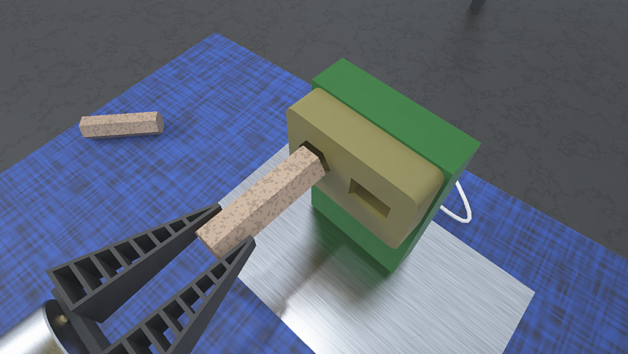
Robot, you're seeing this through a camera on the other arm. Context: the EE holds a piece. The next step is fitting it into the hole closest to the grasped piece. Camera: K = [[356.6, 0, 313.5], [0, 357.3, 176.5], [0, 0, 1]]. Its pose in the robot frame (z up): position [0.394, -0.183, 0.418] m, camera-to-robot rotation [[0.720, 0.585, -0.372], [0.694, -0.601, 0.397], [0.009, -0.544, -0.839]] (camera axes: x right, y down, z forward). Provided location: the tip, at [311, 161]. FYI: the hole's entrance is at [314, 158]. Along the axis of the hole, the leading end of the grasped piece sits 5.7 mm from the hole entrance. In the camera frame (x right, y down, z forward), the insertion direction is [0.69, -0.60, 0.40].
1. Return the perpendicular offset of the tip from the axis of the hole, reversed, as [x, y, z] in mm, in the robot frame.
[-1.7, 0.0, -2.3]

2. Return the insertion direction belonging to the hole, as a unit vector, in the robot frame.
[0.00, 1.00, 0.00]

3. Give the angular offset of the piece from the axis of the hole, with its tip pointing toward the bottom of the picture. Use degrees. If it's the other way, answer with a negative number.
0

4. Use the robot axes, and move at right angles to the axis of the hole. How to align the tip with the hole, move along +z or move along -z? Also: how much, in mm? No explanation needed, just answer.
2.3 mm -z

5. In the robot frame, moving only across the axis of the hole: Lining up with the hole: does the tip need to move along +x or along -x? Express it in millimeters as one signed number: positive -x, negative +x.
1.7
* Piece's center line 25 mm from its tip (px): [289, 179]
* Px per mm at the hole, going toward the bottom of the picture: 1.2
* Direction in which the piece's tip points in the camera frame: [0.69, -0.60, 0.40]
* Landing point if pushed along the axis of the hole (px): [315, 157]
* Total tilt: 0°
